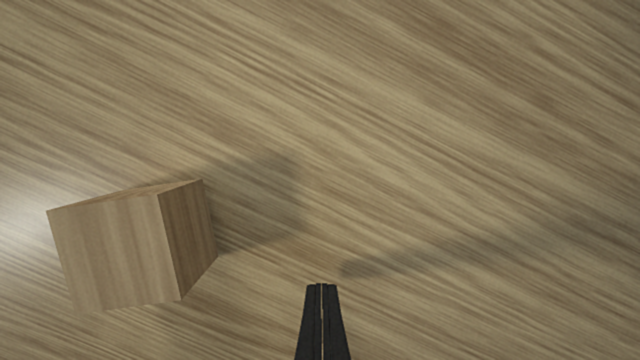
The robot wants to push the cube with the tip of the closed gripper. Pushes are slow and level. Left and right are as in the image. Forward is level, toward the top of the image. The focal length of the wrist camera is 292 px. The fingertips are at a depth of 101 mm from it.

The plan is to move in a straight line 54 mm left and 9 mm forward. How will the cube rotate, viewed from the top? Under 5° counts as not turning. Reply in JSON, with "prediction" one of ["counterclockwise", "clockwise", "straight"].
{"prediction": "clockwise"}

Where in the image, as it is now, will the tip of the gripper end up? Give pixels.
(161, 265)

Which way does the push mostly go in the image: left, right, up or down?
left

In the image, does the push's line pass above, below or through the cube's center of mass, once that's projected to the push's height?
Below it
